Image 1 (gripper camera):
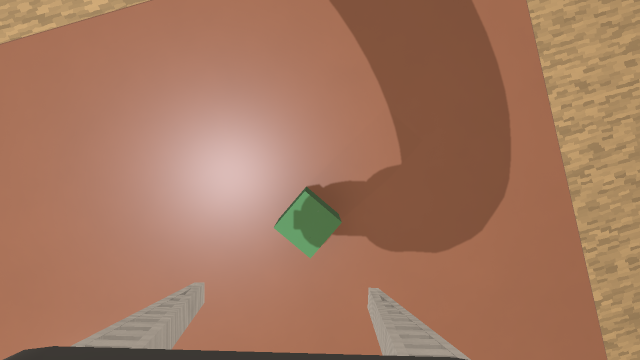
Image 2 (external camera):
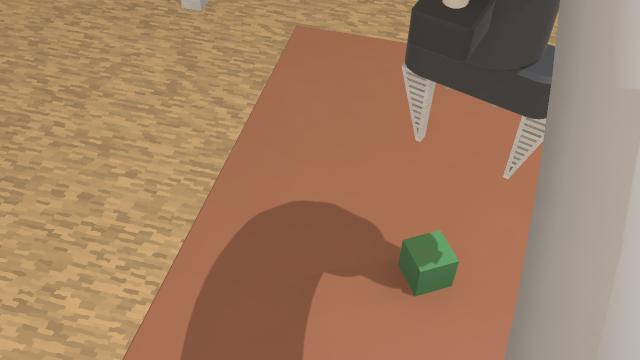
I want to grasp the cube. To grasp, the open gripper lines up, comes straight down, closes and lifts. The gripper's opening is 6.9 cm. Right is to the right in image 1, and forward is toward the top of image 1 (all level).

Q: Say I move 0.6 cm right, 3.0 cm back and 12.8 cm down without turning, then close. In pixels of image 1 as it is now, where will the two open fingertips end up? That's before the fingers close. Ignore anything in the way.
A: [265, 262] and [349, 265]

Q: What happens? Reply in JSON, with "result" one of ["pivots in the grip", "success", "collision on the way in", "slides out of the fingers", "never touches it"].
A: {"result": "never touches it"}

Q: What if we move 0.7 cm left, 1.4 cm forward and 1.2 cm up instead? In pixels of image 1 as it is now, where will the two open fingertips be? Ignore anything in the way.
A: [173, 270] and [354, 276]

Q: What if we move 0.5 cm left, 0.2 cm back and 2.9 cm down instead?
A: [214, 271] and [349, 276]
